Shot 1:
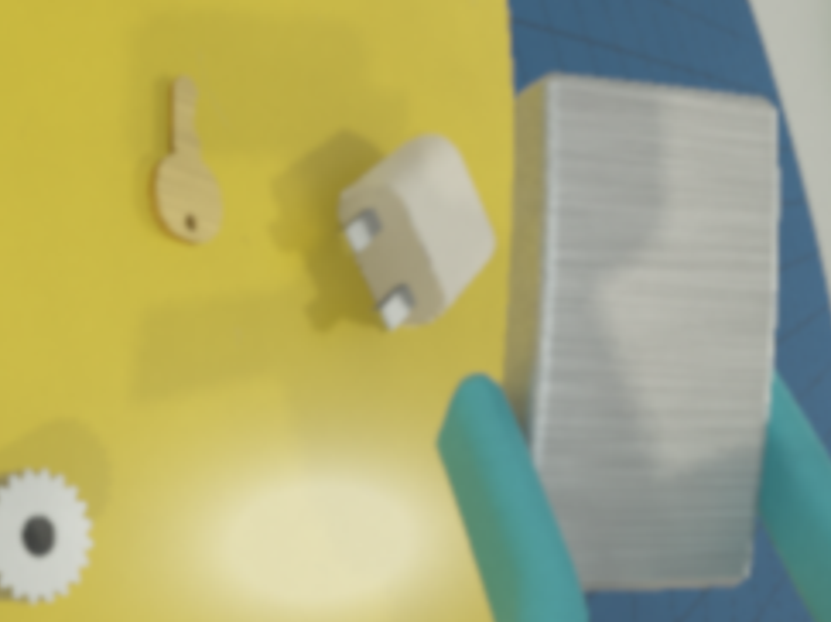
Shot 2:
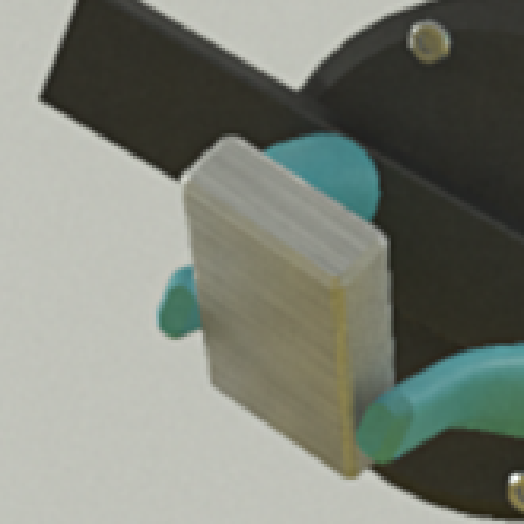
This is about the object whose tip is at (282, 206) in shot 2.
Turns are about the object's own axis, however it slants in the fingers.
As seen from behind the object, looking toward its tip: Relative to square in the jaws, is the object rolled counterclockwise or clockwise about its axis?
Counterclockwise
